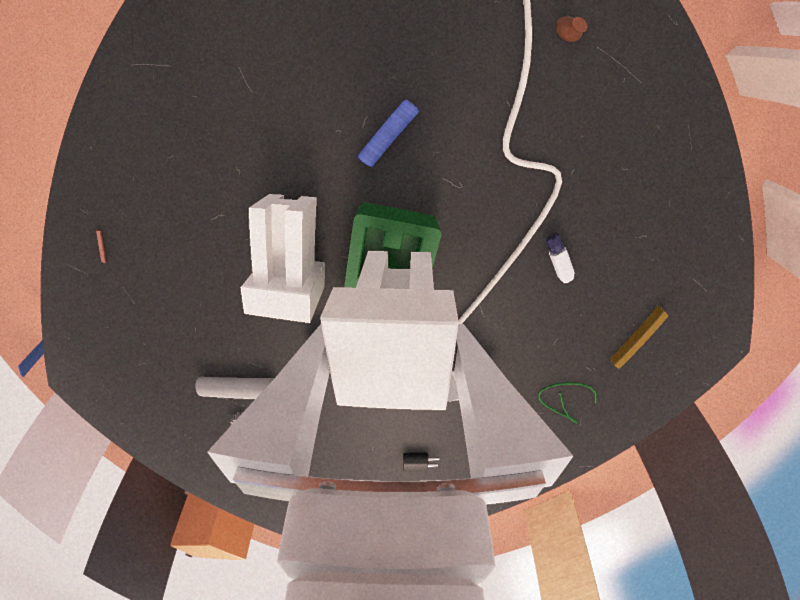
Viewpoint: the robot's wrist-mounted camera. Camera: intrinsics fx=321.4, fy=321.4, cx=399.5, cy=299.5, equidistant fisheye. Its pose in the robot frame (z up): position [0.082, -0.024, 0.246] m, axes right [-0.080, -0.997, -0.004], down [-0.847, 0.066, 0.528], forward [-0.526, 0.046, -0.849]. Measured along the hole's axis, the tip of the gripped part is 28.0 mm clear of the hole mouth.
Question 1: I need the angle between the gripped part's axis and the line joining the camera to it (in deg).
29°

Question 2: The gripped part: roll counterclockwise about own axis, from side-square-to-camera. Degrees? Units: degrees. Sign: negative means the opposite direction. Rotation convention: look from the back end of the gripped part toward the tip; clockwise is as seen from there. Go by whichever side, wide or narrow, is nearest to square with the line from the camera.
5

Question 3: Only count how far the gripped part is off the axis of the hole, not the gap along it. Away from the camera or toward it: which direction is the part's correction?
Toward the camera.

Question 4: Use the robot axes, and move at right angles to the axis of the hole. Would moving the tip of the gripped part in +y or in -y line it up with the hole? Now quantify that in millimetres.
+y, 7.3 mm

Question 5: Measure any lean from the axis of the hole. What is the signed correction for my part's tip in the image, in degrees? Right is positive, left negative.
-3°

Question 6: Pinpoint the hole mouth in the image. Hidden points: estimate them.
(389, 258)

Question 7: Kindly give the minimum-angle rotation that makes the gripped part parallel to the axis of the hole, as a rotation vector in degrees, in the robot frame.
[3, 0, 0]

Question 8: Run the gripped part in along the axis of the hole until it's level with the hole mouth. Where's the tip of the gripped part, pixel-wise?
(399, 260)

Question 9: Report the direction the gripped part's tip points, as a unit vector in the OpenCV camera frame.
[0.05, -0.54, 0.84]

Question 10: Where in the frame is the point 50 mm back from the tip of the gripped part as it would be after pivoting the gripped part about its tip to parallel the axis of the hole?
(398, 324)

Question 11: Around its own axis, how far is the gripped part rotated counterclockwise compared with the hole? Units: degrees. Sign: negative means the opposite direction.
11

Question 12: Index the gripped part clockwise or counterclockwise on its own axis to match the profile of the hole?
clockwise

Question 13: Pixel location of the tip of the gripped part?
(399, 278)

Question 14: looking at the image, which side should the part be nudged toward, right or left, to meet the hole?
left

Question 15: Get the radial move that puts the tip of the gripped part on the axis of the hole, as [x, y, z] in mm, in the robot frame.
[2.5, 7.3, 0.0]
